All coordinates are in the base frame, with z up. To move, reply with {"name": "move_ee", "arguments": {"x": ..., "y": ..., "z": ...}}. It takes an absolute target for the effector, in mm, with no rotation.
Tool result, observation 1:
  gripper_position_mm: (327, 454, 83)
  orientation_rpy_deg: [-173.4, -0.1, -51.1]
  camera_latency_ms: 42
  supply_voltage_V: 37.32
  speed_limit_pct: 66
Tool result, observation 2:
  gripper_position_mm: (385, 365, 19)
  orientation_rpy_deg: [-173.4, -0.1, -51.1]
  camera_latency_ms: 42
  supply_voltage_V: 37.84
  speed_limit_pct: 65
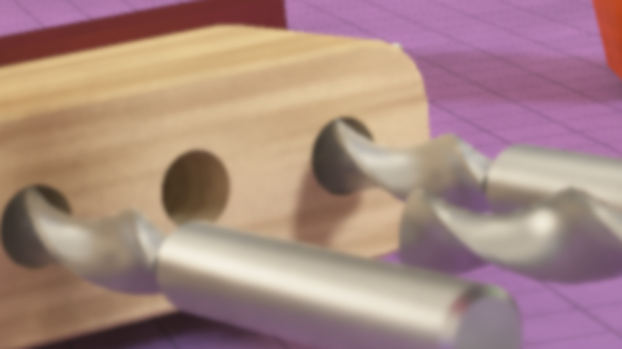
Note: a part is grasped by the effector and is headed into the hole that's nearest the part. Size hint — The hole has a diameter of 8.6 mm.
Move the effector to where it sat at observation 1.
{"name": "move_ee", "arguments": {"x": 327, "y": 454, "z": 83}}

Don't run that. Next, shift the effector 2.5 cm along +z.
{"name": "move_ee", "arguments": {"x": 385, "y": 365, "z": 44}}
